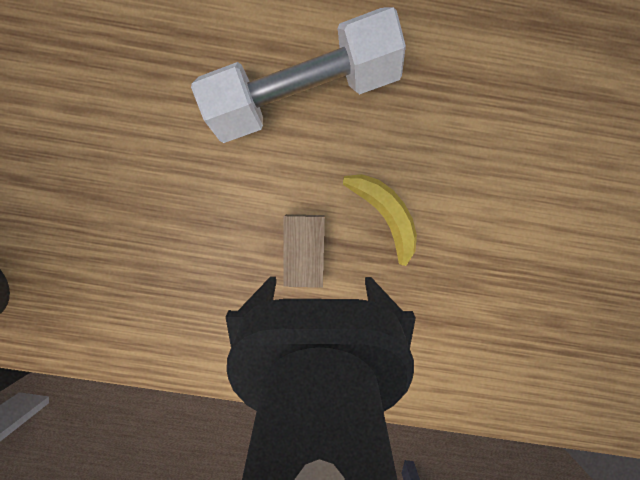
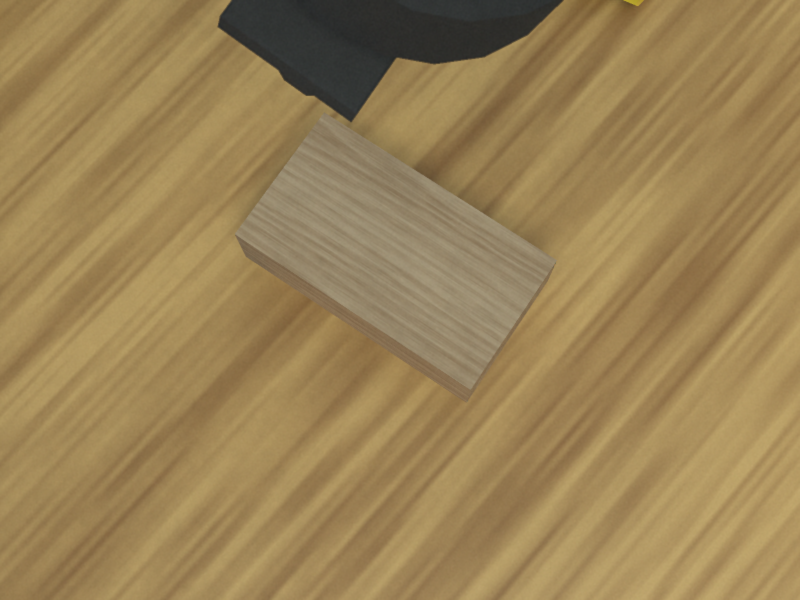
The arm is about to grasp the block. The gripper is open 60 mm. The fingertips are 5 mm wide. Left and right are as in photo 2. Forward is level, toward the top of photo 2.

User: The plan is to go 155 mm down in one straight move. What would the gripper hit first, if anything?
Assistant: The block
